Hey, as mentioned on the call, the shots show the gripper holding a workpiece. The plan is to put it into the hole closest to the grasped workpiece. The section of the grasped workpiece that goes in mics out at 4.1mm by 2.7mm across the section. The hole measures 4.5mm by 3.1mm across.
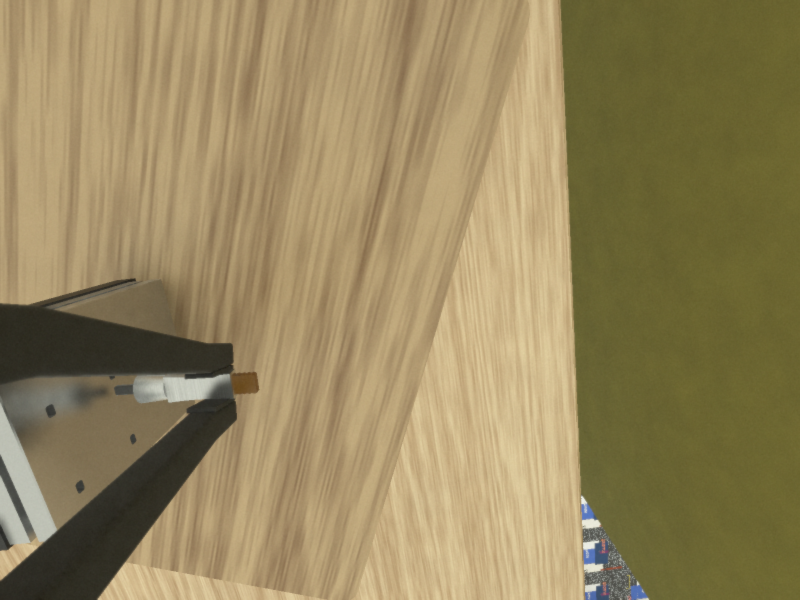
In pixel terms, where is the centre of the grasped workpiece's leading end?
[117, 390]

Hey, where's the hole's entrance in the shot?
[111, 374]

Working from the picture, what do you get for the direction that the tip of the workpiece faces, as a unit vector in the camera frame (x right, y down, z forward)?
[-1.00, 0.06, 0.00]

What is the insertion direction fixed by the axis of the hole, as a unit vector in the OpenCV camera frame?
[-0.99, 0.11, 0.02]

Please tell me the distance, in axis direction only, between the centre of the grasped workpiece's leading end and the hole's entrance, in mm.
2.5

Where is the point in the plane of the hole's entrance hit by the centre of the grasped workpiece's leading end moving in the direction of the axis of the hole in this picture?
[111, 390]

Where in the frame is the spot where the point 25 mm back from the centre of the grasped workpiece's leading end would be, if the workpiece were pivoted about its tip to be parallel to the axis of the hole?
[174, 384]

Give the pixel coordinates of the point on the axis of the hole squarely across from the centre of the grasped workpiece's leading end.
[117, 373]

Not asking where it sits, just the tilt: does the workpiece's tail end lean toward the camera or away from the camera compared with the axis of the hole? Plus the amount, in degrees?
1° away

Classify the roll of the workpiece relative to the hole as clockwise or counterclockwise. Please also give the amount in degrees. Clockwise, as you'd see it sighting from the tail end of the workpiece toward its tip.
Can't tell exactly from this view: probably between 9° clockwise and 22° counterclockwise. A closer look or another angle would help.

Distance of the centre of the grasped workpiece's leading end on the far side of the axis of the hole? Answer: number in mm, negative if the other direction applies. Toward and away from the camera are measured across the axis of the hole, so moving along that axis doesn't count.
-0.1

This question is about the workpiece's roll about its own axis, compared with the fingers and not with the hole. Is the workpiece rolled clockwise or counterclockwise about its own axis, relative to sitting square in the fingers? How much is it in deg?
Hard to tell from this view: probably between 6° clockwise and 25° counterclockwise. I'd look again from closer, or from another side.
